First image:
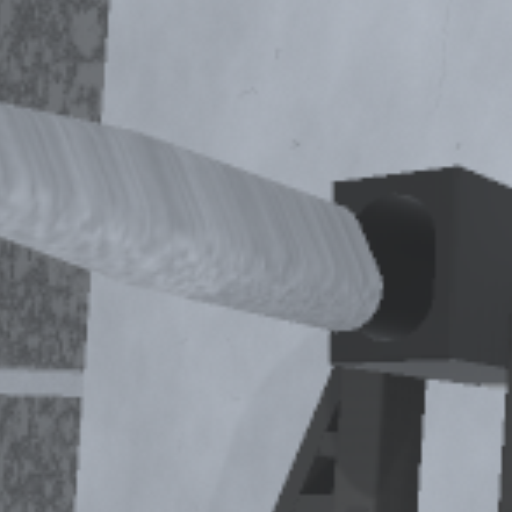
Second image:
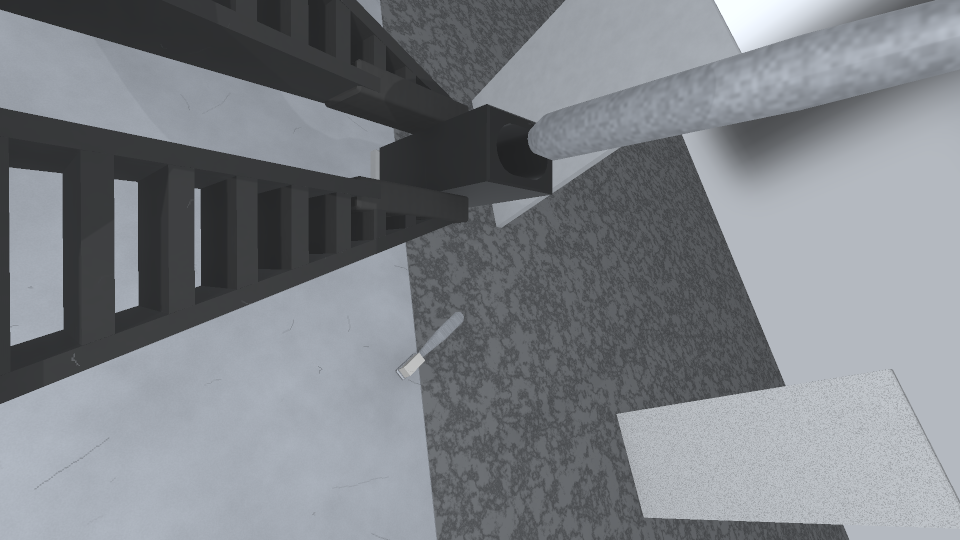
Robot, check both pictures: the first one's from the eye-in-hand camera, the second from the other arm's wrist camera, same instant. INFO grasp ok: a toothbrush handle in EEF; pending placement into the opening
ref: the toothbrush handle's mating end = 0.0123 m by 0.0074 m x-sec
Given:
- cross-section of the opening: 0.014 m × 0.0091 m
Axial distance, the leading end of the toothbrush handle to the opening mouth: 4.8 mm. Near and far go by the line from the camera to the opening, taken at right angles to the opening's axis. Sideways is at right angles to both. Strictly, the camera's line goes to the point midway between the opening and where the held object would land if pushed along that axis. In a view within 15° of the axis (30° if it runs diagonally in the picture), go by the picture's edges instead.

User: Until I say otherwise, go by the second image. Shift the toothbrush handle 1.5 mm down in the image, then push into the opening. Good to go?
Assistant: No. Twist the toothbrush handle 25° clockwise, as seen from its rear end. Then make that move, and push it straight in.
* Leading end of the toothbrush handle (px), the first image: [355, 273]
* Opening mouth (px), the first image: [390, 267]
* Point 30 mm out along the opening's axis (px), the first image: [219, 222]
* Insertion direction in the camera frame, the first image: [0.64, -0.01, 0.77]
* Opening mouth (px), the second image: [523, 152]
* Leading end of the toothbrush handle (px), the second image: [541, 138]
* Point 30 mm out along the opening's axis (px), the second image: [699, 106]
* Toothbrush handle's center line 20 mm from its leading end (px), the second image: [657, 109]
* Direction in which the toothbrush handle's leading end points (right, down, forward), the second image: [-0.69, -0.02, 0.72]
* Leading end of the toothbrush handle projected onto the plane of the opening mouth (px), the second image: [519, 144]
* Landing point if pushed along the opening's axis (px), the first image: [378, 279]
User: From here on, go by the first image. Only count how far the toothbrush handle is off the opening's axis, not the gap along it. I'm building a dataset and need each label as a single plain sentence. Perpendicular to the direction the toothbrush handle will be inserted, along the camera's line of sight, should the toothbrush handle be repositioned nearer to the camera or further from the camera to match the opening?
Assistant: It should be repositioned nearer to the camera.
